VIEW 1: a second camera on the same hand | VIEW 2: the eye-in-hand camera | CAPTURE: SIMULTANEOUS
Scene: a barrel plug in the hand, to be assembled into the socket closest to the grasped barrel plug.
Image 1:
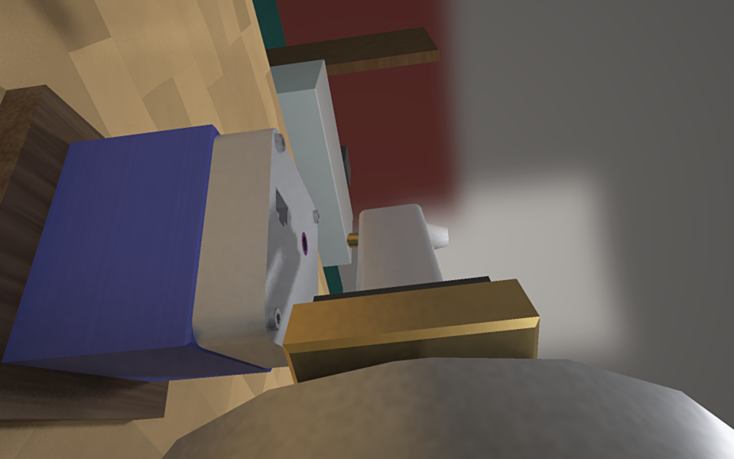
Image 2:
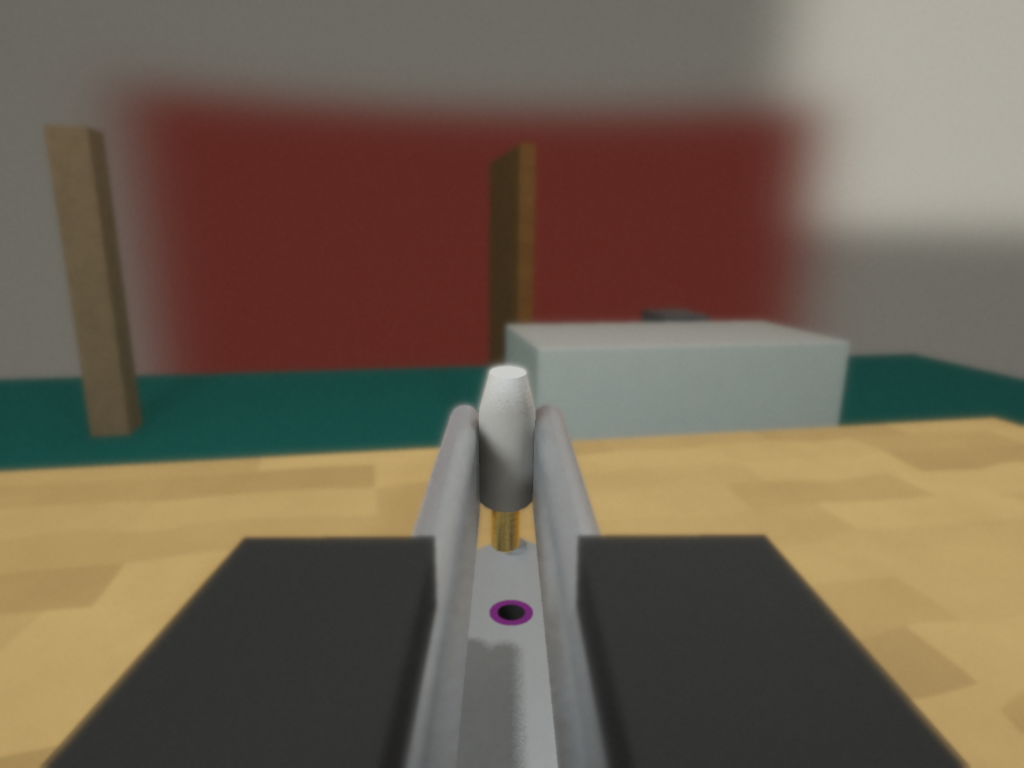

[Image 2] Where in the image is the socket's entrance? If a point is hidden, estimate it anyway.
(511, 612)
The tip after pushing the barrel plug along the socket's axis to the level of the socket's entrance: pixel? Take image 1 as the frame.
(302, 245)
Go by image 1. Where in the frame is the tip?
(347, 240)
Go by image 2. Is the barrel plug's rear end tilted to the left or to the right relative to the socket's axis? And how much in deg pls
0°
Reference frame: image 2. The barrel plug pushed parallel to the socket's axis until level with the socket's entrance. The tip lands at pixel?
(504, 624)
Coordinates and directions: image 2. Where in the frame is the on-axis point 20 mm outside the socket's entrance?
(512, 523)
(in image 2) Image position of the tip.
(505, 546)
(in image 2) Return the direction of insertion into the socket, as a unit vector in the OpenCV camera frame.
[-0.02, 0.97, 0.24]
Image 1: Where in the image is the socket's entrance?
(304, 243)
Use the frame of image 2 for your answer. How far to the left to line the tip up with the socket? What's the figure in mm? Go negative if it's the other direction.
-1.4
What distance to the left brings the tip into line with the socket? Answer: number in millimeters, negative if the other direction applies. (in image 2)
-1.4
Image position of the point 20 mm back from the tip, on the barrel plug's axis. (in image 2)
(506, 454)
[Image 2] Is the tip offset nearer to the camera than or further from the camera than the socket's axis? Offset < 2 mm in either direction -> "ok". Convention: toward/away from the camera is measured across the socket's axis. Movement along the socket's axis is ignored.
nearer
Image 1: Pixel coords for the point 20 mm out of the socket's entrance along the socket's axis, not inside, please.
(356, 238)
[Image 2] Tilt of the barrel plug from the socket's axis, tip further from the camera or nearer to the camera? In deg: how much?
further, 8°
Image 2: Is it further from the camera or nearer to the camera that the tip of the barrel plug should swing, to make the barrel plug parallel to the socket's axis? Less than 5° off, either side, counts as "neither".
nearer
